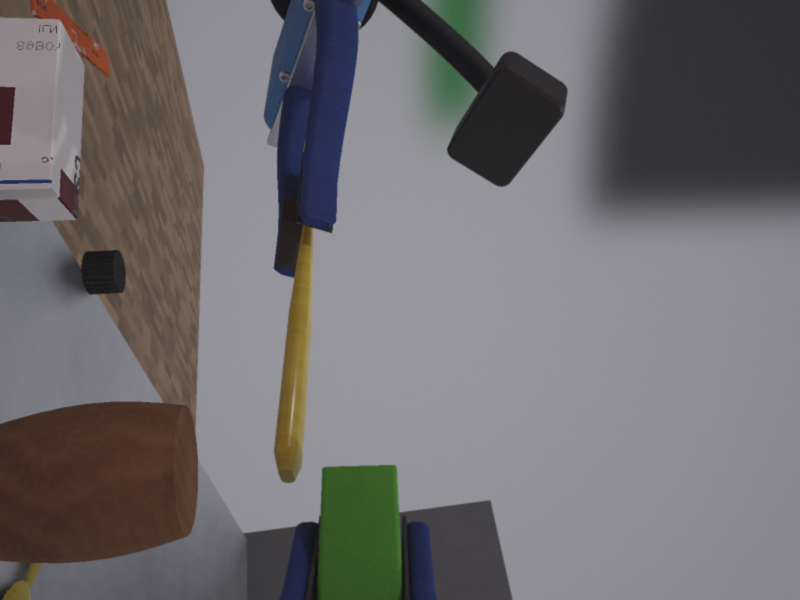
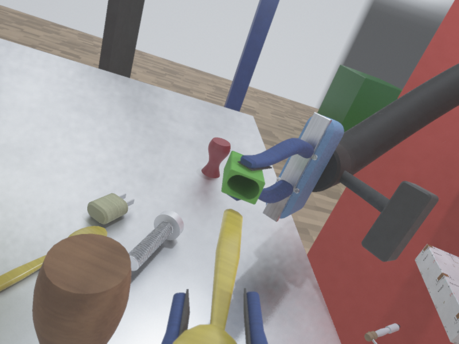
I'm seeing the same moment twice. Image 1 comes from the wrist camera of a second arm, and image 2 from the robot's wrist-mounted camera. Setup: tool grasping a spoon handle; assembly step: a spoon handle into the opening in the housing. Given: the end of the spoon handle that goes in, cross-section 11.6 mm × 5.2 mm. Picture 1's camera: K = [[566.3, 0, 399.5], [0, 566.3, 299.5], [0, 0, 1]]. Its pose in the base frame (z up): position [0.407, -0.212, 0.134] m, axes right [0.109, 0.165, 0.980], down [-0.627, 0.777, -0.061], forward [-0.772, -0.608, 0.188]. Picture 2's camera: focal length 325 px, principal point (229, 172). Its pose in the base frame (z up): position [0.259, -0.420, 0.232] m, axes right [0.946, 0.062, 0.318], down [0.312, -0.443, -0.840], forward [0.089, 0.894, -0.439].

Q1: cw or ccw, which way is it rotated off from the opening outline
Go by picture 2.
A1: cw

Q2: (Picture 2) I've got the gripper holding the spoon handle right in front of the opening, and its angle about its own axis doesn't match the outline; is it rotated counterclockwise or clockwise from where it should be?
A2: It's rotated 3° clockwise from where it should be.

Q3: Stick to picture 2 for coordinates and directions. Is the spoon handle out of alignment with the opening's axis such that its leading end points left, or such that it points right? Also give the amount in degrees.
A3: 3° right

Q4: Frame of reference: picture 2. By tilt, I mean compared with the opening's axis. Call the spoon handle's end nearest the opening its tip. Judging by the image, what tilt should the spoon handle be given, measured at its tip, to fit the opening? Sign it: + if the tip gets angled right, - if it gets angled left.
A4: -3°

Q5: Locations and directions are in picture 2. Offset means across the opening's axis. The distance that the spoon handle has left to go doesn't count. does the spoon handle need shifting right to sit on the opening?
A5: yes

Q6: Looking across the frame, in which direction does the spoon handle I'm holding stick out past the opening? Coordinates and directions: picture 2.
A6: To the left.

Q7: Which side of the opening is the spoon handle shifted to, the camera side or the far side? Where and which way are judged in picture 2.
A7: The far side, 15 mm.

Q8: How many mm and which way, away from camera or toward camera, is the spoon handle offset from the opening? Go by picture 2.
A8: 15 mm away from the camera.

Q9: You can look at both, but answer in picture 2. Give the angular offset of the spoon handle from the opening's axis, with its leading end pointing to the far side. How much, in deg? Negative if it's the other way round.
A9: 1

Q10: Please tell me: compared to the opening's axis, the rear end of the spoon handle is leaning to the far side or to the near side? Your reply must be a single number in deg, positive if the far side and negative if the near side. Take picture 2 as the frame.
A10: -1

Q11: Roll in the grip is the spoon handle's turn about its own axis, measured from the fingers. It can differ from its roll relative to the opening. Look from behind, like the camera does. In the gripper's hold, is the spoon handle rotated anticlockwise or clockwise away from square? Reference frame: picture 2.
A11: It's rotated clockwise by 26 degrees.

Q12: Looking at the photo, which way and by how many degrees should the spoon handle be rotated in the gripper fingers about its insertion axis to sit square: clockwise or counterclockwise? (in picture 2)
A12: counterclockwise, 26°
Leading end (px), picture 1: (286, 476)
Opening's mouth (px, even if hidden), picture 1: (360, 485)
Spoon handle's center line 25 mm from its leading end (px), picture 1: (295, 379)
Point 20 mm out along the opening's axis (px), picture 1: (359, 403)
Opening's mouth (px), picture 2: (243, 187)
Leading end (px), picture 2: (233, 212)
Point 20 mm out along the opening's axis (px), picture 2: (243, 202)
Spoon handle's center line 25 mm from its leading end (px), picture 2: (230, 233)
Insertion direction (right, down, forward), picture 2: [0.02, -0.34, 0.94]
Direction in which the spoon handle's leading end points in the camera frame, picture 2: [0.07, -0.32, 0.94]
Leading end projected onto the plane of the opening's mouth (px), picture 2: (233, 210)
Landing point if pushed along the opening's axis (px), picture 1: (285, 486)
